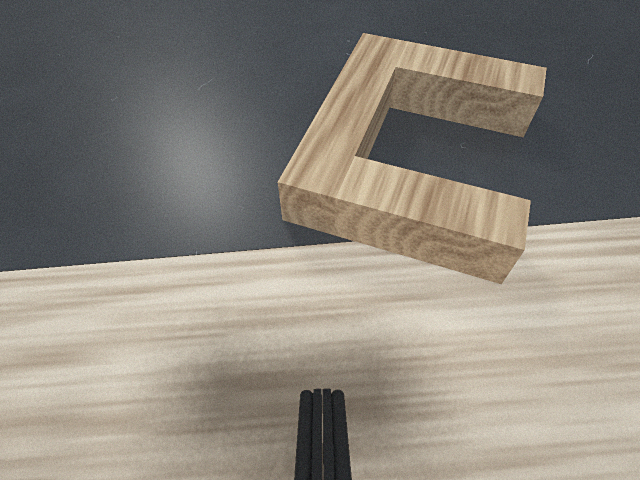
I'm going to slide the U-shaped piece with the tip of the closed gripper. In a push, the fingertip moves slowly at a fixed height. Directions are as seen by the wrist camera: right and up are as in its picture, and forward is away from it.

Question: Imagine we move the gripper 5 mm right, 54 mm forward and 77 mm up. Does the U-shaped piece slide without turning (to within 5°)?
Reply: No
